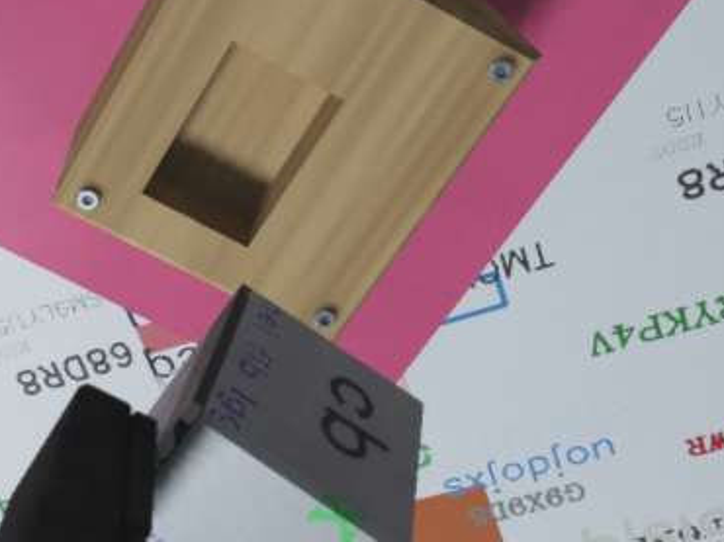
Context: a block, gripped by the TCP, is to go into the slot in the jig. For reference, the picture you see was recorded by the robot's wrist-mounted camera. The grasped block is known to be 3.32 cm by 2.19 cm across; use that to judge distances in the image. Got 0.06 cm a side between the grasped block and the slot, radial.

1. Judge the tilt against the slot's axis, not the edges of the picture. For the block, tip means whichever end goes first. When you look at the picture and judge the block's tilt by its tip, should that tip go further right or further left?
The tip should go further left.

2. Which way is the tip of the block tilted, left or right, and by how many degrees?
Right, 14 degrees

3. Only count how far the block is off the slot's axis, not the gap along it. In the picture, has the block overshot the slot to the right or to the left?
It has overshot to the left.

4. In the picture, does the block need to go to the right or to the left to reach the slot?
It needs to go to the right.

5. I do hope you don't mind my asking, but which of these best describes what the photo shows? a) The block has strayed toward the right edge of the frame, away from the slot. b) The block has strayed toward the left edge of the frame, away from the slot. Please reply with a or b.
b

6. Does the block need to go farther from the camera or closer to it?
Closer to the camera, by 1.5 mm.

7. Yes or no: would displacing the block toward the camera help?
Yes

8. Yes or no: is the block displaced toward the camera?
No
